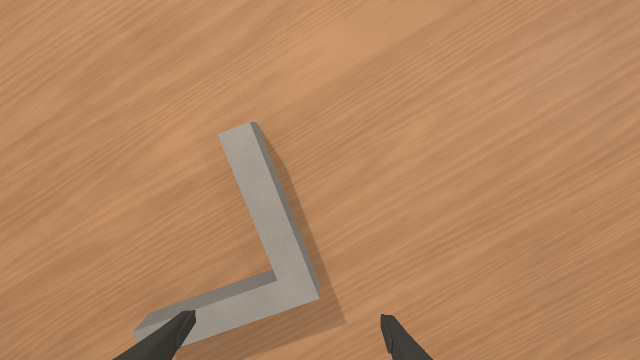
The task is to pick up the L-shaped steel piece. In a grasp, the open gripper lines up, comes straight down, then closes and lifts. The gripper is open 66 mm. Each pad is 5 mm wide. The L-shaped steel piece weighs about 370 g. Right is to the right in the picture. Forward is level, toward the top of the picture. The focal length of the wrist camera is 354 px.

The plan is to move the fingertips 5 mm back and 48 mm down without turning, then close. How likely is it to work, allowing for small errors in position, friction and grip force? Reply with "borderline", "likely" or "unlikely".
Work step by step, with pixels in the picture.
Open fingertips: (230, 273) and (364, 276)
Their height above the table: 13 mm
Way in: clear.
The fingers overlap it by 5 mm from their tips.
Width at the pads: 18 mm
Once gripped, the pads press on it about 20° from head-on.
Weight: about 370 g
Center of mass: (246, 259), 23 mm horizontally from the middle of where it's gripped
The pads can hold that.
Answer: likely

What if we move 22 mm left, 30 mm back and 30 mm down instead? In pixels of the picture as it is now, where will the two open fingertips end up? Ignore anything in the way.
(174, 342) and (319, 346)

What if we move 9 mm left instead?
(171, 316) and (355, 319)

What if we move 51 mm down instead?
(231, 262) and (363, 265)

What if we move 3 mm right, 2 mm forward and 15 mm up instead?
(188, 336) and (397, 340)
